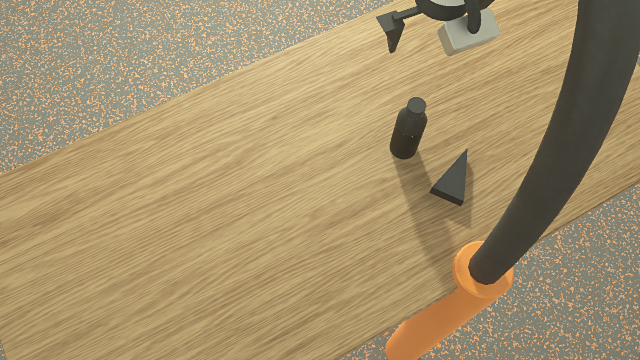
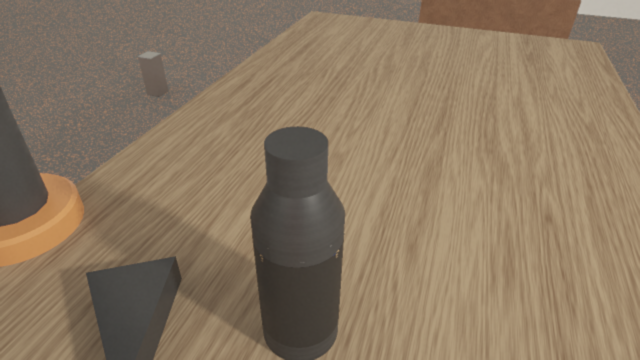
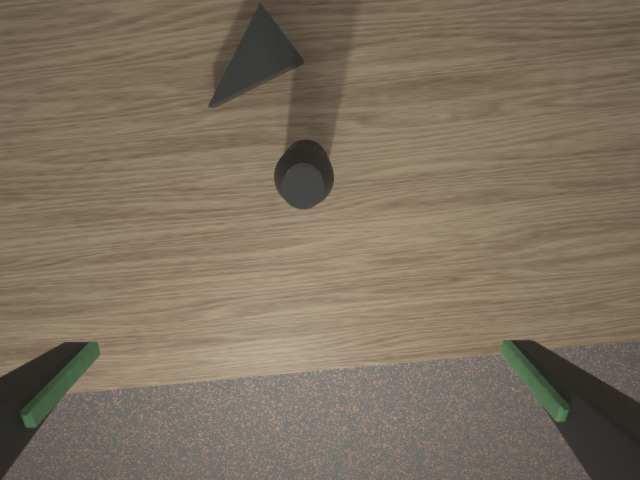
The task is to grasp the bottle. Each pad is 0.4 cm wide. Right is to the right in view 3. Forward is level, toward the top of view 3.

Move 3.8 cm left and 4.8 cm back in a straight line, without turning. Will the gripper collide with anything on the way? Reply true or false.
false
